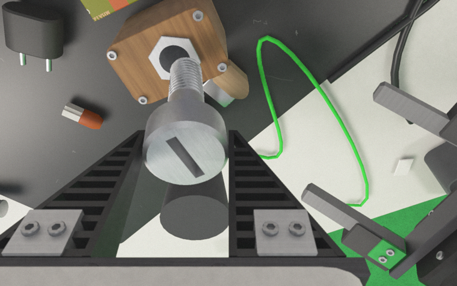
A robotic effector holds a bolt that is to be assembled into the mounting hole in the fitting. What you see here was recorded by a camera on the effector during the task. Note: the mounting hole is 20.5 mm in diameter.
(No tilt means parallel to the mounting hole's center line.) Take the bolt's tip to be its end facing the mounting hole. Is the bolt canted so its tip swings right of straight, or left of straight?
Left
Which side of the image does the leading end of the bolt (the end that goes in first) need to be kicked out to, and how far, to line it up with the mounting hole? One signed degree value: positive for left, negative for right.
-3.3°
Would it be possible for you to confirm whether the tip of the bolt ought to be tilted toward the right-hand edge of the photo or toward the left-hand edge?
It ought to be tilted toward the right-hand edge.
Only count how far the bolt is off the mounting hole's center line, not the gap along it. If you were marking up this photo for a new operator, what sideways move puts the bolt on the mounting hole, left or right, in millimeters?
Left, 8.2 mm
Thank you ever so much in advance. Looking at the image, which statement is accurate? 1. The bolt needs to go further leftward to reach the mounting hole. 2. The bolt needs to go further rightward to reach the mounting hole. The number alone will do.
1
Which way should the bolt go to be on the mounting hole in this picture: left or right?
left
